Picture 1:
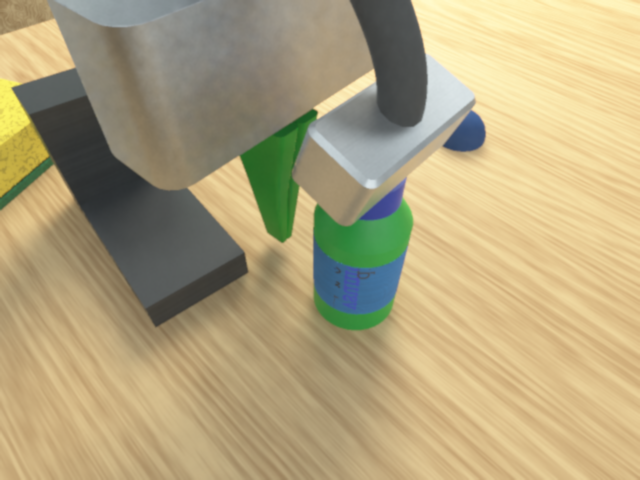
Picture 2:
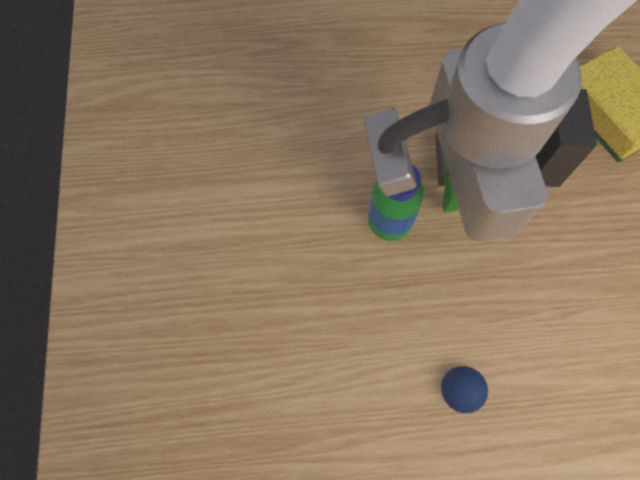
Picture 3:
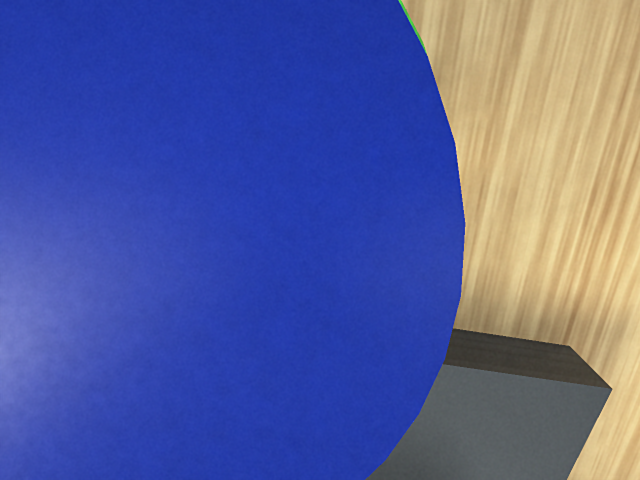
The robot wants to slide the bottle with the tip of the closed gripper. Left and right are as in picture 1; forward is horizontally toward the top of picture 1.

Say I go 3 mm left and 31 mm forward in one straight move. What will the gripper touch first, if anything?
Nothing
